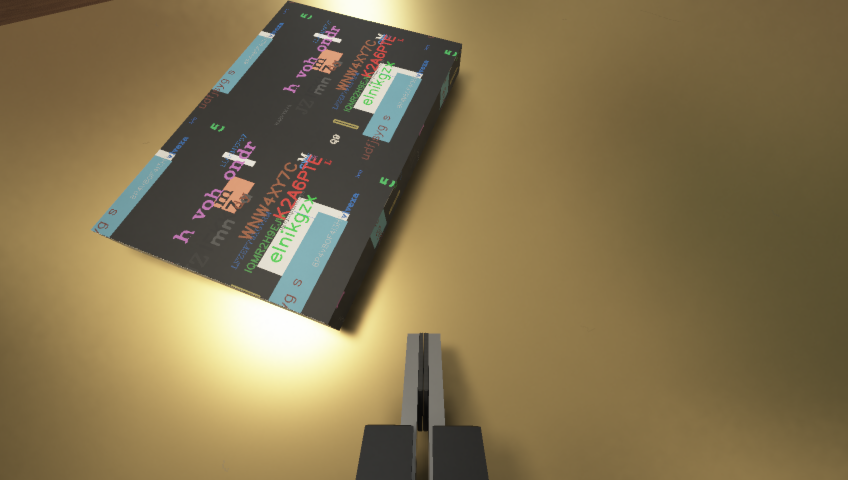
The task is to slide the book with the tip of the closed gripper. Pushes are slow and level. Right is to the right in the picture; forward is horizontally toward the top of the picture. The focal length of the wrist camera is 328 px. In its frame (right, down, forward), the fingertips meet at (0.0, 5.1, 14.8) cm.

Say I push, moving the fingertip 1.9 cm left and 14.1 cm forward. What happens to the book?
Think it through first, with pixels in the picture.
The push goes from (423, 352) to (392, 114).
In the picture, it goes mostly up.
The center of mass is at (309, 136).
The push's line passes right of the center of mass.
Pushing up, right of the center of mass, turns it counterclockwise.
Answer: It slides, and turns counterclockwise by about 15° (seen from above).

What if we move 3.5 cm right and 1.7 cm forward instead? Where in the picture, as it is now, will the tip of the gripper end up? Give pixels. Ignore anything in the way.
(497, 314)

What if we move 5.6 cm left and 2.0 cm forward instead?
(305, 308)
